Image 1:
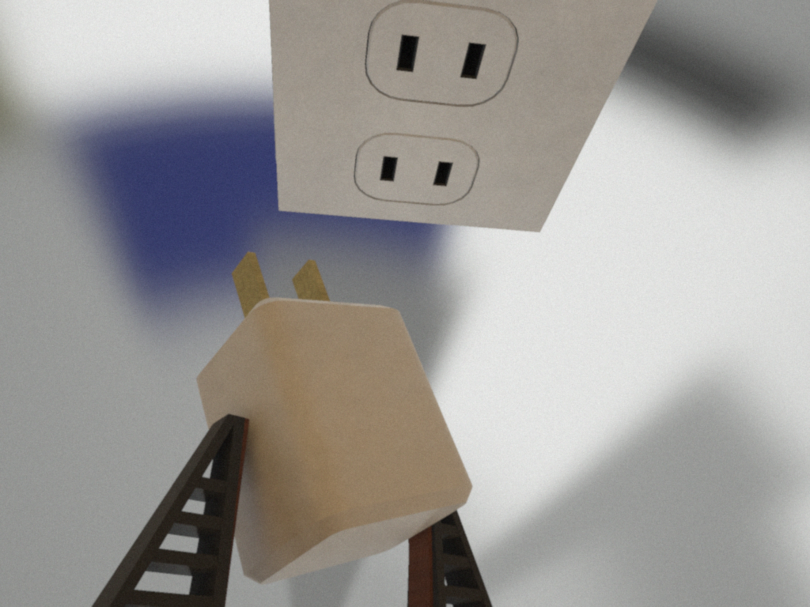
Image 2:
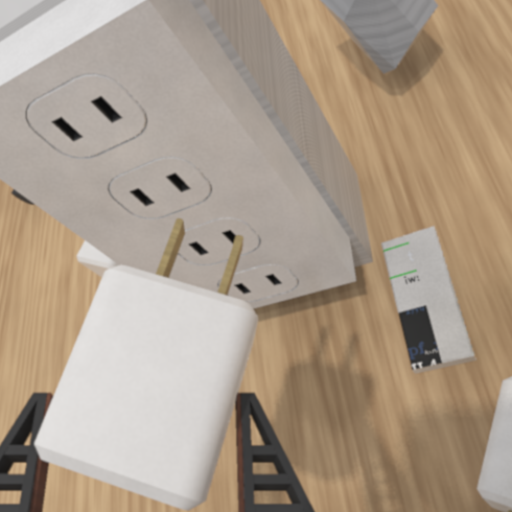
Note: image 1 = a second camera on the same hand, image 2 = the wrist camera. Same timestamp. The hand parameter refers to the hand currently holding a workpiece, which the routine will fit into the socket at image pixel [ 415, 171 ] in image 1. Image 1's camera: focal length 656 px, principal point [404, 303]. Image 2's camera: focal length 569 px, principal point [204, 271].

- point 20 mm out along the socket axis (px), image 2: [77, 182]
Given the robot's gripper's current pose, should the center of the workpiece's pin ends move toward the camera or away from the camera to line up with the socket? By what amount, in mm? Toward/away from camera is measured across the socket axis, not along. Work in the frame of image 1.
13 mm away
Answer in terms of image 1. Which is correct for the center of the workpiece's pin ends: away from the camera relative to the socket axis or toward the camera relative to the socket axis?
toward
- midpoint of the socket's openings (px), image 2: [86, 119]
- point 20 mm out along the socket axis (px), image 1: [416, 240]
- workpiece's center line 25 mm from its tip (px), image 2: [171, 345]
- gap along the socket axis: 37 mm
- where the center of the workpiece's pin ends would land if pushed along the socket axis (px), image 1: [292, 120]
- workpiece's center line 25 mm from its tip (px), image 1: [313, 385]
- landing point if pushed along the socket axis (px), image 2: [209, 106]
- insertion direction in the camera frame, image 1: [0.00, -0.85, 0.52]
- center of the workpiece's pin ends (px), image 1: [273, 265]
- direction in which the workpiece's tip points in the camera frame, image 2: [0.31, -0.89, 0.33]
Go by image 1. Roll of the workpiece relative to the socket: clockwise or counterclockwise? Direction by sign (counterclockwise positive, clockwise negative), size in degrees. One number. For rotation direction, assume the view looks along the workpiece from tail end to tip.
-31.0
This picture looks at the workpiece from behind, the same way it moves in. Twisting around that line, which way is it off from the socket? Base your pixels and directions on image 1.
Clockwise.
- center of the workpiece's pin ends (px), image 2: [210, 232]
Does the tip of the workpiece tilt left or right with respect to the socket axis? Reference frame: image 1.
left
